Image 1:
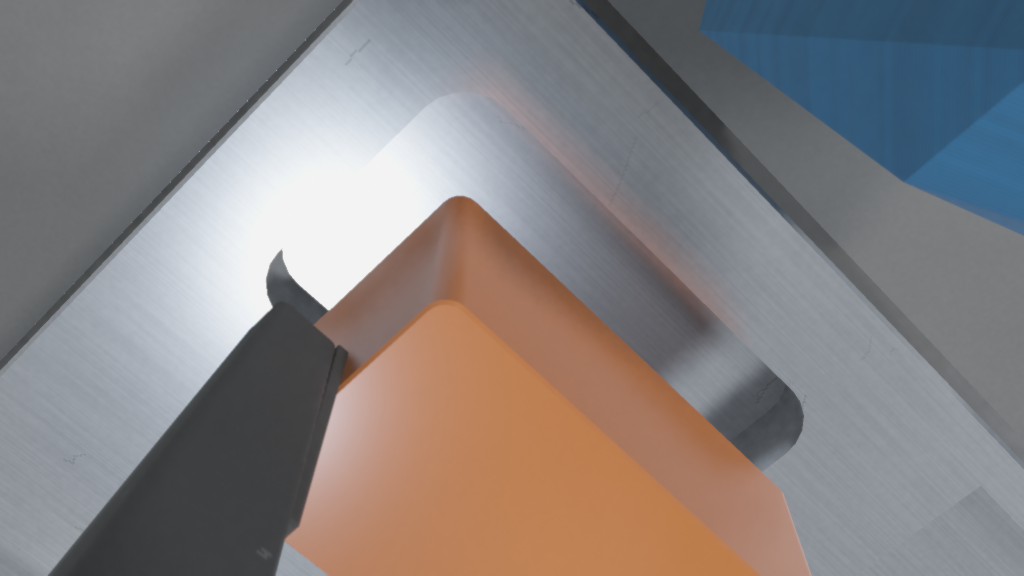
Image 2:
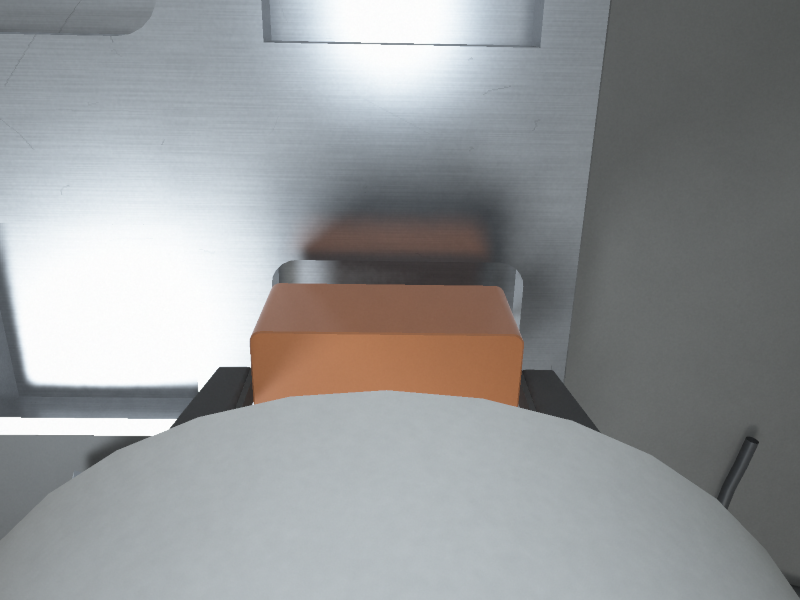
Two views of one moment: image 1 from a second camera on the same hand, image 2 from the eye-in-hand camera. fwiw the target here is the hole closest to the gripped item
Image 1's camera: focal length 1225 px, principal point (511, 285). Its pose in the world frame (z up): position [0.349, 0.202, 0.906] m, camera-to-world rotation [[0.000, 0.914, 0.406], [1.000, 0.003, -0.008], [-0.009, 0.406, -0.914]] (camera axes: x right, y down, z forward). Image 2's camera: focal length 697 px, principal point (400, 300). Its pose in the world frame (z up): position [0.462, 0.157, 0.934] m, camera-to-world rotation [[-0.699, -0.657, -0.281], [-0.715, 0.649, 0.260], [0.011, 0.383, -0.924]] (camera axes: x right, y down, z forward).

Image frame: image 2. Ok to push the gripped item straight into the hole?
Yes. It's lined up and straight, so guide it straight in.
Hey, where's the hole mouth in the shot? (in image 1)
(540, 356)
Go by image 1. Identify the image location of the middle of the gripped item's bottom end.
(540, 431)
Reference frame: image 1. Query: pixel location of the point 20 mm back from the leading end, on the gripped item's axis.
(543, 546)
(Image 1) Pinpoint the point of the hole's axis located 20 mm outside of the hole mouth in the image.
(543, 451)
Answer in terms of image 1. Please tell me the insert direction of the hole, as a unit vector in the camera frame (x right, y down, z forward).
[0.01, -0.41, 0.91]
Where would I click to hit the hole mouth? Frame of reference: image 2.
(397, 330)
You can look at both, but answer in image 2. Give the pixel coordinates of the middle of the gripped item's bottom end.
(387, 340)
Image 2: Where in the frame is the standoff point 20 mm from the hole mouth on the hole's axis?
(397, 371)
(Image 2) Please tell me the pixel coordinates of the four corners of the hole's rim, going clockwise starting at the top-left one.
(270, 259), (525, 263), (513, 395), (277, 393)
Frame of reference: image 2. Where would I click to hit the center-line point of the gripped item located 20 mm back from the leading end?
(386, 386)
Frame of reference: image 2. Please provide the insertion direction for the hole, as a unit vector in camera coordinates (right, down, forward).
[-0.01, -0.38, 0.92]
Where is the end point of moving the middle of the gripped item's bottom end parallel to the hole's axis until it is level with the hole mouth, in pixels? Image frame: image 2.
(387, 321)
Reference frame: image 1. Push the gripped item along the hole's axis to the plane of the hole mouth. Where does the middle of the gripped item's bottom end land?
(539, 383)
